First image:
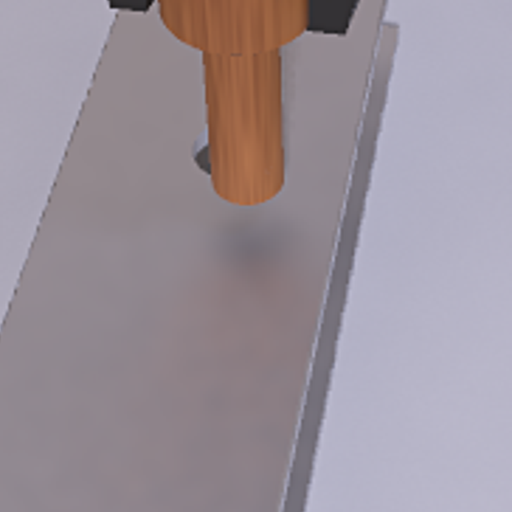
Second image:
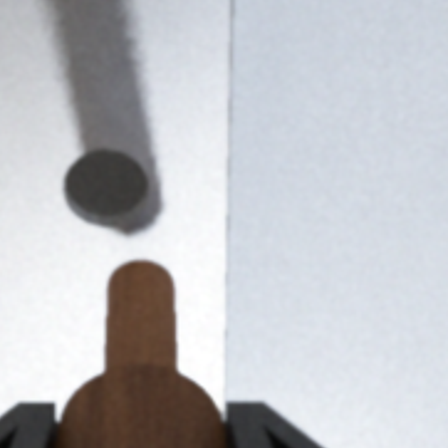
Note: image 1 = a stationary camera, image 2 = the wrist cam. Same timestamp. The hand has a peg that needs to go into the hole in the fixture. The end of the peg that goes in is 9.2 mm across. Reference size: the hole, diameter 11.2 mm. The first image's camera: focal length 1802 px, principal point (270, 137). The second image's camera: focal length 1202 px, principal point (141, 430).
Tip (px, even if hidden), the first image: (248, 181)
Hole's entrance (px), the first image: (233, 149)
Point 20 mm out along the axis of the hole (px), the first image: (227, 37)
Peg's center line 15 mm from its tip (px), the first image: (243, 95)
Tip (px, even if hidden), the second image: (141, 287)
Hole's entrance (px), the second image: (105, 189)
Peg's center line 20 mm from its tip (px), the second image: (141, 378)
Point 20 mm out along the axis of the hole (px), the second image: (101, 270)
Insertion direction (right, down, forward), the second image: [0.00, -0.63, 0.78]
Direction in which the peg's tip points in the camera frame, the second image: [0.00, -0.63, 0.78]
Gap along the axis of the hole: 6.0 mm
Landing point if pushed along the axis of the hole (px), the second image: (141, 263)
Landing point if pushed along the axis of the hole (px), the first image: (249, 213)

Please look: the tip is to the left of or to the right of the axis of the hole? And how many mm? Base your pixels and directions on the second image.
4.8 mm right

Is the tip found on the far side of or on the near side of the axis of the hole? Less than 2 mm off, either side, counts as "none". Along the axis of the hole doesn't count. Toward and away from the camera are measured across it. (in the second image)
Far side

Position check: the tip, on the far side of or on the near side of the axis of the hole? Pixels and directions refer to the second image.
Far side

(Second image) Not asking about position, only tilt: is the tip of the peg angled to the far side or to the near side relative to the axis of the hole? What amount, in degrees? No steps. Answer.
0 degrees

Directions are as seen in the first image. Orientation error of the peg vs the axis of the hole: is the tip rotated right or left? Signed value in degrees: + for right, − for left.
0
